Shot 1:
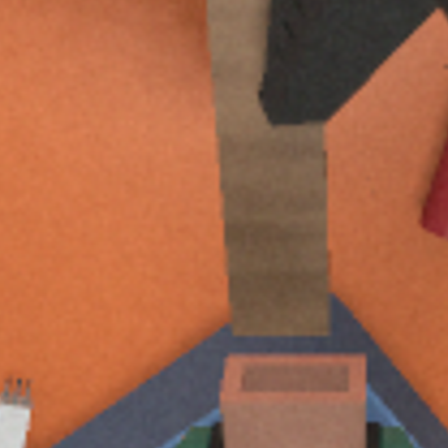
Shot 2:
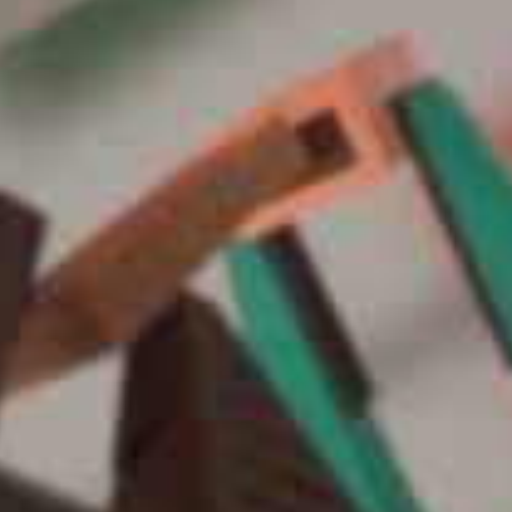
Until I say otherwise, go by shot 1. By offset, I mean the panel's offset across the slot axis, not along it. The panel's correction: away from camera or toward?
Toward the camera.
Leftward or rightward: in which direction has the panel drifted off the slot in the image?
Leftward
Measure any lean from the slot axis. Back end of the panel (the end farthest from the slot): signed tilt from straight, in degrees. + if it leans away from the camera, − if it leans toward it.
-2°
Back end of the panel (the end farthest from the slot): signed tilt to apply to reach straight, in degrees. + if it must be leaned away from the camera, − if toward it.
2°
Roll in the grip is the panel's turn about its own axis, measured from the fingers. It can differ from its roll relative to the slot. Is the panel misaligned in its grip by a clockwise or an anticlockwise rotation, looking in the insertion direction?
Clockwise
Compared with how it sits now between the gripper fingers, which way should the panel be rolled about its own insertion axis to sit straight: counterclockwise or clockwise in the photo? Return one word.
counterclockwise
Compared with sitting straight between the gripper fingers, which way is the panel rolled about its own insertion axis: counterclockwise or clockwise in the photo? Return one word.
clockwise
